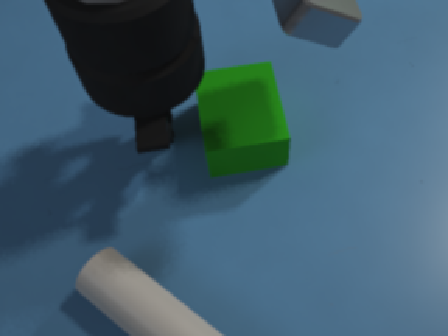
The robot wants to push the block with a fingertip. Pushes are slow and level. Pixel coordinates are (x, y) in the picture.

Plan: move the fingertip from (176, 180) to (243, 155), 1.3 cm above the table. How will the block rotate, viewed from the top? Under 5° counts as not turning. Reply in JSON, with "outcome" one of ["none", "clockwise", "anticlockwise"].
{"outcome": "anticlockwise"}
